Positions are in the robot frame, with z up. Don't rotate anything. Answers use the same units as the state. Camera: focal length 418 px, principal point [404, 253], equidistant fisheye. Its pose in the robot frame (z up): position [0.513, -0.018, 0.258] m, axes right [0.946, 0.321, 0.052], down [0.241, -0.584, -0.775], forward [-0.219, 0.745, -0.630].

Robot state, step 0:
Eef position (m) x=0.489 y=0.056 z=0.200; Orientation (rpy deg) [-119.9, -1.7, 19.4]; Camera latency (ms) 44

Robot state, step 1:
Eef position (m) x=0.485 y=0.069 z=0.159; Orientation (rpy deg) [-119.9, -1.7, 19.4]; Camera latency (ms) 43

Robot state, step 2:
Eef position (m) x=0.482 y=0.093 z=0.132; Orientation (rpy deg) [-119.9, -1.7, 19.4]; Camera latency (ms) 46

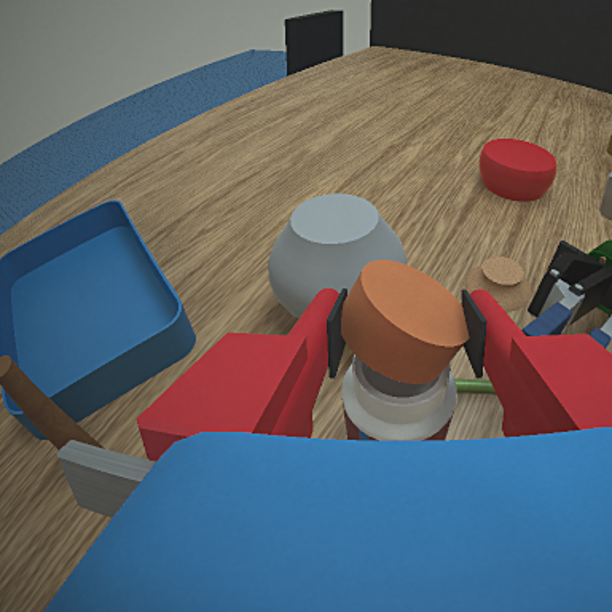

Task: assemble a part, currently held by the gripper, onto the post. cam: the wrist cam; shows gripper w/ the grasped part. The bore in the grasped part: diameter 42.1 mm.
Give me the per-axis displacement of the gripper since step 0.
x=-0.007 y=0.037 z=-0.068
